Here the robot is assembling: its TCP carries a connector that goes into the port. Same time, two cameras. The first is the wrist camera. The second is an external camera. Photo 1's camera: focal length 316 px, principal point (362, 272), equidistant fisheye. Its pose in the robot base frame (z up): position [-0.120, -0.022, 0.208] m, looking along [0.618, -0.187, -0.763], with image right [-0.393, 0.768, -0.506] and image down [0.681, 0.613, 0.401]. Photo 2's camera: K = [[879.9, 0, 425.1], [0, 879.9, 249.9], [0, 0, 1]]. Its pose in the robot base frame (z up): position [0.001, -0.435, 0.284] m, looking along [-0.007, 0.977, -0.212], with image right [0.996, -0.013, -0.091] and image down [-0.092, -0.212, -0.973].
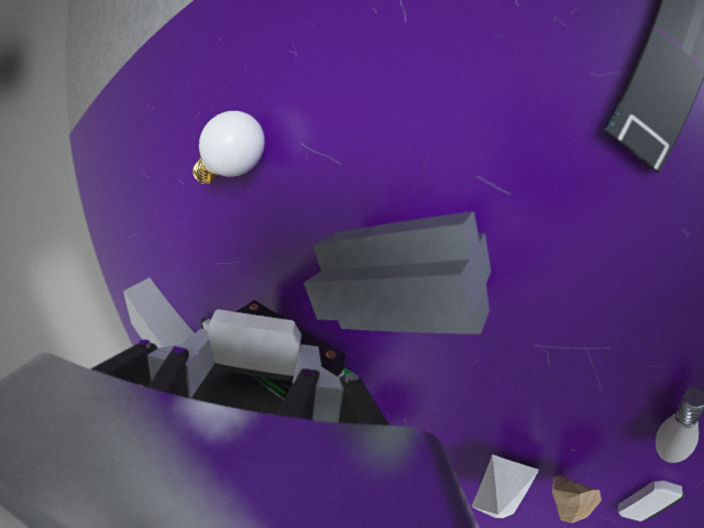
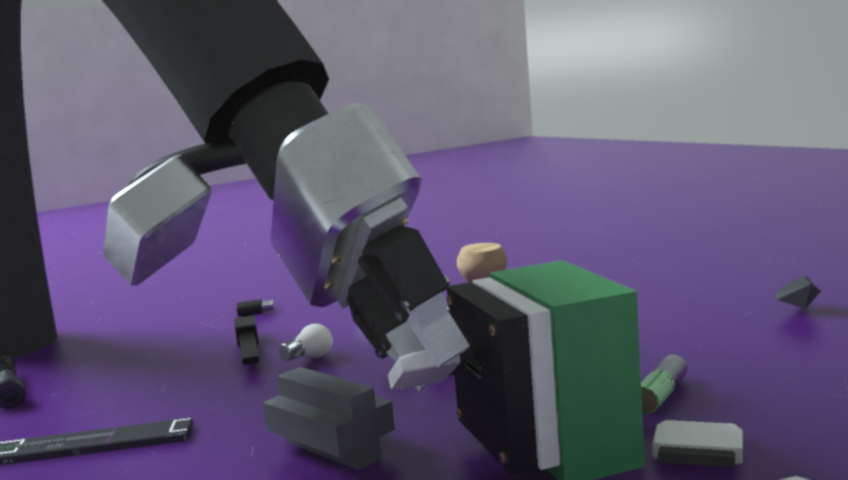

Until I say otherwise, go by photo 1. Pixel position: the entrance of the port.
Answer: (263, 377)
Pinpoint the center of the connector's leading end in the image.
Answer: (257, 372)
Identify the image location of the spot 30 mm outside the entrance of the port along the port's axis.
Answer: (258, 330)
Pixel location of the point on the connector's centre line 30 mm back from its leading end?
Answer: (252, 325)
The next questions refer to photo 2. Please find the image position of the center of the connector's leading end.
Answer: (463, 361)
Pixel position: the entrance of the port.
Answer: (467, 360)
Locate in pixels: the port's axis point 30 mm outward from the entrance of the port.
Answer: (404, 373)
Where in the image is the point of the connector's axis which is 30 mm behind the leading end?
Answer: (399, 372)
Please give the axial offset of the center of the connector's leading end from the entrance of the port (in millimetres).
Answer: 2.7 mm
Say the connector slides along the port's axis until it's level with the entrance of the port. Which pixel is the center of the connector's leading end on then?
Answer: (469, 359)
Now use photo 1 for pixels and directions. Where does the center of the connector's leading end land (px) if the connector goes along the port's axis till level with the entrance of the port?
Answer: (257, 375)
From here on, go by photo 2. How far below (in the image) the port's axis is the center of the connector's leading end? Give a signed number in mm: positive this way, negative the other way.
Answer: -0.3
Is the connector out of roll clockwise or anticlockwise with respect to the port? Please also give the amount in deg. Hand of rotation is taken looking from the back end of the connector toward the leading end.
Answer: anticlockwise, 32 degrees
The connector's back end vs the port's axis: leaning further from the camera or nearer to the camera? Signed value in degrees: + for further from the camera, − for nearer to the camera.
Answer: 1
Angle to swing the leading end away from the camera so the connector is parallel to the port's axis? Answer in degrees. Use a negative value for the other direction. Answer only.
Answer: 1
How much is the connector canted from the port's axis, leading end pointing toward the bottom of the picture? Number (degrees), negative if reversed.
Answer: 1
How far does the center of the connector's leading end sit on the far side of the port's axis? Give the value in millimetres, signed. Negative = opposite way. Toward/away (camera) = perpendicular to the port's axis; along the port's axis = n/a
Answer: -2.9
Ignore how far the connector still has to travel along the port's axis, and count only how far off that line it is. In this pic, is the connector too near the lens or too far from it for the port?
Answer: Too near
